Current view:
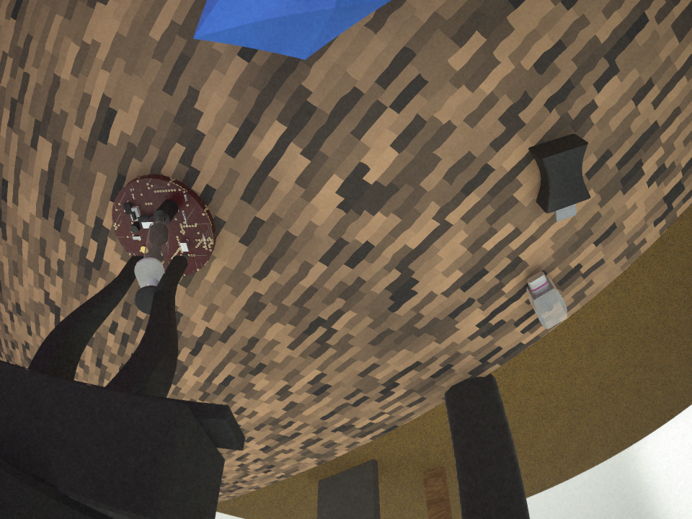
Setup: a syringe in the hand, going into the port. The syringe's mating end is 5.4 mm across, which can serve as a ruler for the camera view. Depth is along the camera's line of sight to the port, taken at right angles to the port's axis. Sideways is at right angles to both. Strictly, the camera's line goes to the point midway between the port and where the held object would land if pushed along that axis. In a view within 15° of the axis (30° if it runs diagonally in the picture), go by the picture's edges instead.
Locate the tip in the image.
[160, 217]

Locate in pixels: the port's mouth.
[161, 218]

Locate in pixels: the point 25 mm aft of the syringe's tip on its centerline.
[158, 236]

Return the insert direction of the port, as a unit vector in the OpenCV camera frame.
[0.00, -0.60, 0.80]

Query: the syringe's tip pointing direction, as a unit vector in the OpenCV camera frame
[-0.37, -0.55, 0.75]

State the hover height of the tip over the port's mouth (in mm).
1.0 mm

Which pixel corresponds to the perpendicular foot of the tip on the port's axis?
[160, 219]

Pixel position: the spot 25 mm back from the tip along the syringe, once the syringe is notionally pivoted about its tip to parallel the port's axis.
[144, 238]

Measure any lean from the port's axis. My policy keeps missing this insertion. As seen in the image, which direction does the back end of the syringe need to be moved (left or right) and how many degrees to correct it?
Left, 13 degrees

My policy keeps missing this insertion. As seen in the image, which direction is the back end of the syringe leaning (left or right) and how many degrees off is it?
Right, 13 degrees

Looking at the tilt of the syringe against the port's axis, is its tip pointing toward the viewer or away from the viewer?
Away

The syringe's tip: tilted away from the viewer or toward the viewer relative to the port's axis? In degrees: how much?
Away, 17°
